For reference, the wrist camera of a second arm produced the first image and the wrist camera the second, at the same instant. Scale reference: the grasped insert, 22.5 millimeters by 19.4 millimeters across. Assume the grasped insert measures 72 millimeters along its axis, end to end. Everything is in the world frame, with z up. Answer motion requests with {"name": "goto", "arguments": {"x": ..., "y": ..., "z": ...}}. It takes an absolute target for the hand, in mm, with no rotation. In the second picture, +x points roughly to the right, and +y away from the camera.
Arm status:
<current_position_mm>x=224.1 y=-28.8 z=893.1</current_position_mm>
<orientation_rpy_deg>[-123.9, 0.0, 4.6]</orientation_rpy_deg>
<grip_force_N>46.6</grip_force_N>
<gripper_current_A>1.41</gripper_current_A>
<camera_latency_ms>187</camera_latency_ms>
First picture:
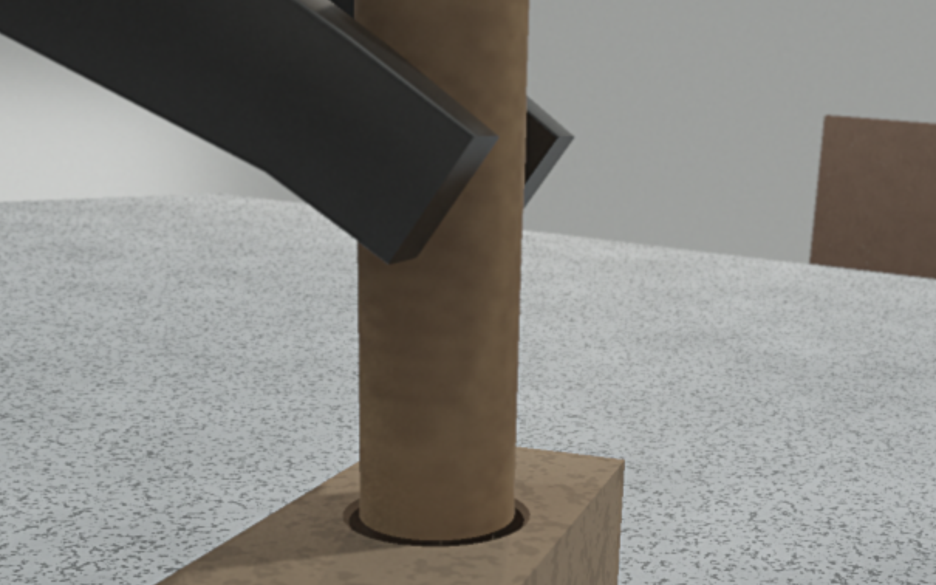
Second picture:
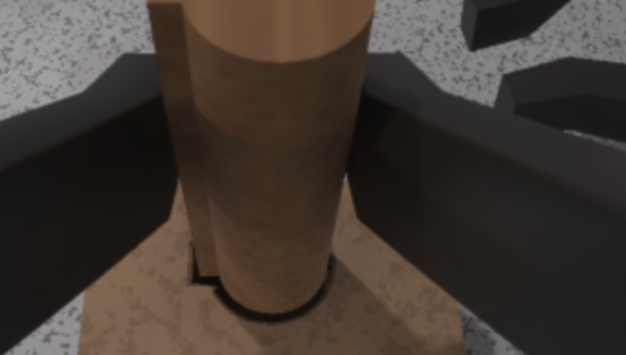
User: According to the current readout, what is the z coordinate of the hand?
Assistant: 893.1

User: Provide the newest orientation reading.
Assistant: [-123.9, 0.0, 4.6]
